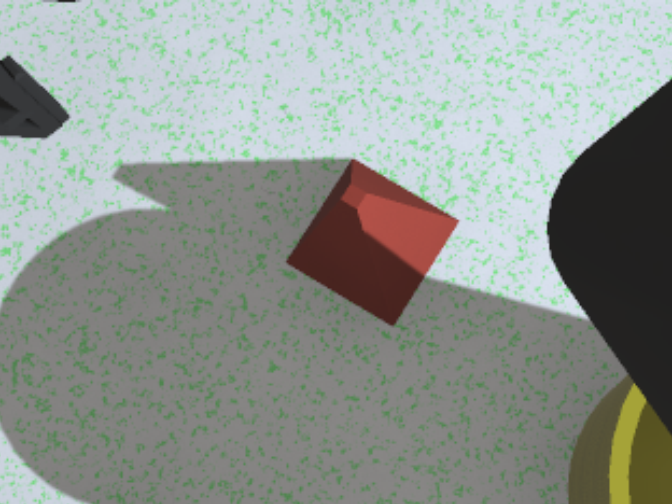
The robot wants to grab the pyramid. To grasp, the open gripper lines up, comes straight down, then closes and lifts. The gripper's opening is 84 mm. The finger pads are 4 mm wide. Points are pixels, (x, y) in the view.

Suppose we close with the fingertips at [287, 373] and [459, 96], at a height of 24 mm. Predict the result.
It's held firmly, and lifts cleanly.
